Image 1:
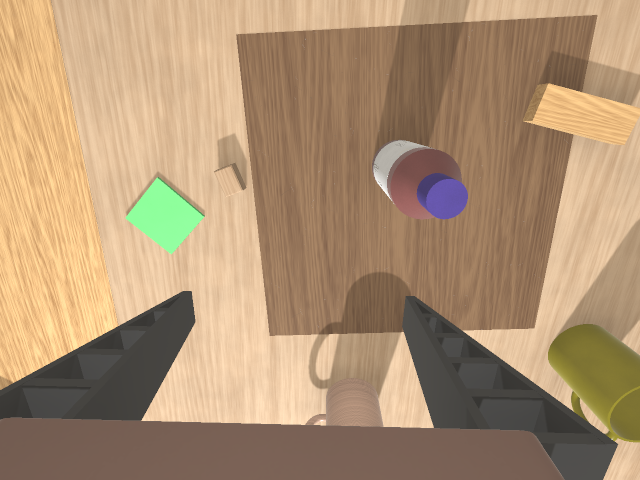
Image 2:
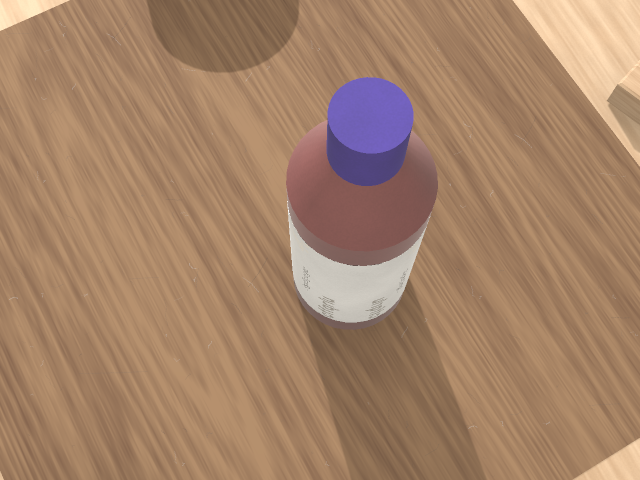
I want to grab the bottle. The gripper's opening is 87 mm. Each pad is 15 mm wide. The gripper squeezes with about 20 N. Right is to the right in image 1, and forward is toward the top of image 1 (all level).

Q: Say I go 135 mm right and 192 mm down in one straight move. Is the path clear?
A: No
